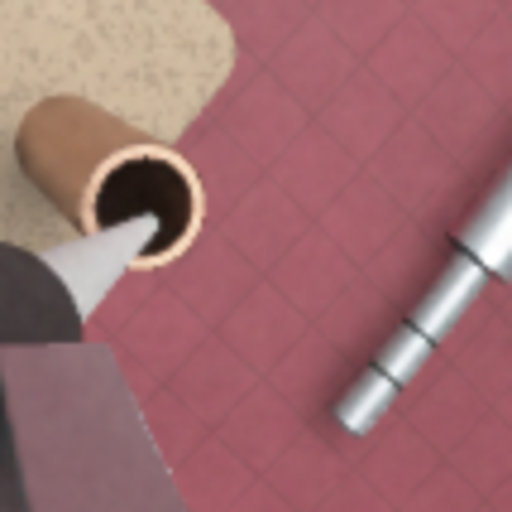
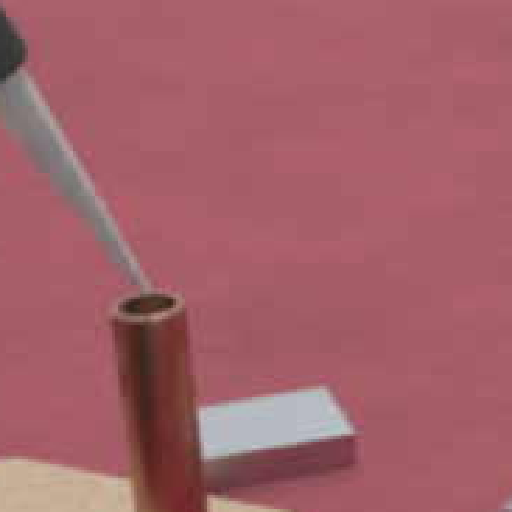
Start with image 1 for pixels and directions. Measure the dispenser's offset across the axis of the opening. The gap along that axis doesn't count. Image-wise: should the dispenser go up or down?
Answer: Up

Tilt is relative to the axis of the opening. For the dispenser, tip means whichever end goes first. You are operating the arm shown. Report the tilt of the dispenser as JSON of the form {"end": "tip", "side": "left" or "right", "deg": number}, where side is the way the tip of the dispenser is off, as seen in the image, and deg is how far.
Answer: {"end": "tip", "side": "right", "deg": 26}
